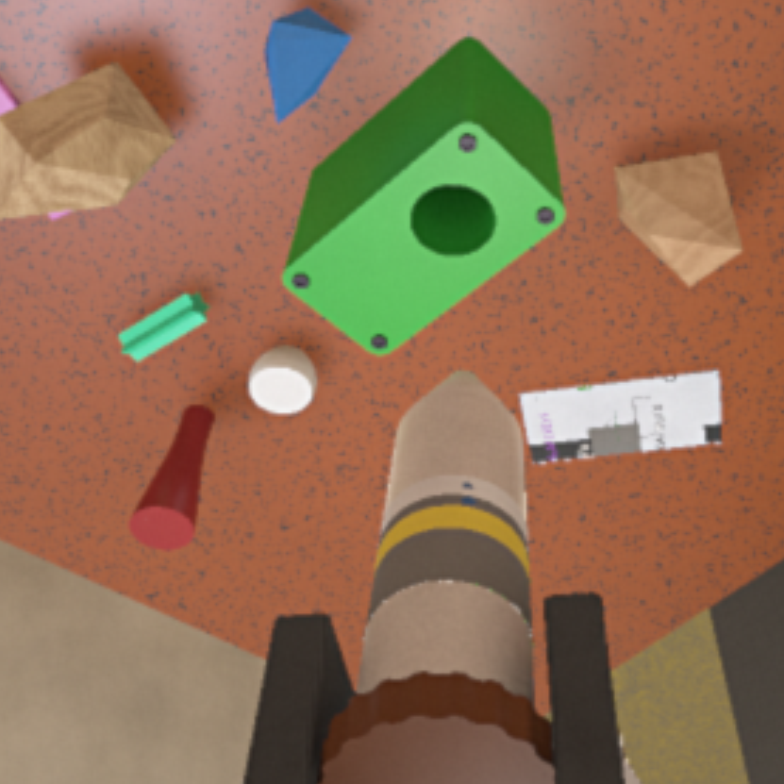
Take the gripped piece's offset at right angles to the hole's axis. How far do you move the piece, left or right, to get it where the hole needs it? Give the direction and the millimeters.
3.1 mm left
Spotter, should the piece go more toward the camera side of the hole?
No
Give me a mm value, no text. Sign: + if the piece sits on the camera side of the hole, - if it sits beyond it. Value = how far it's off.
20.4
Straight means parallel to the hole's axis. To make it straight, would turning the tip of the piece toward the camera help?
Yes
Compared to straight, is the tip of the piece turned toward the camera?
No
